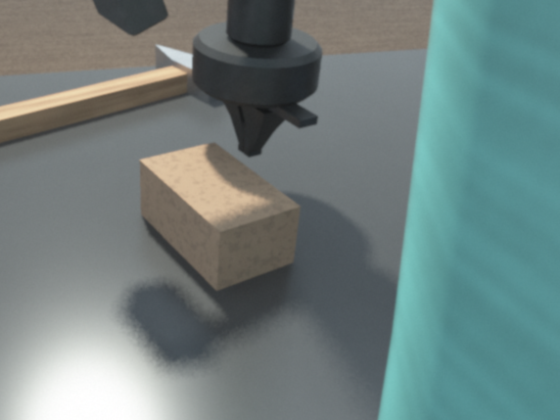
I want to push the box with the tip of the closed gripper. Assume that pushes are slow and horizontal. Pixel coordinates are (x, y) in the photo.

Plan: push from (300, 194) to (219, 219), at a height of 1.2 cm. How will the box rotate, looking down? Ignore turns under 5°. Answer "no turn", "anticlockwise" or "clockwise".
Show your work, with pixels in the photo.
In the photo, it goes mostly left.
The center of mass is at (215, 210). Projected to the push's height, it's at (215, 221).
The push's line passes through the center of mass.
Pushing left, through the center of mass, slides it with almost no turn.
Answer: no turn
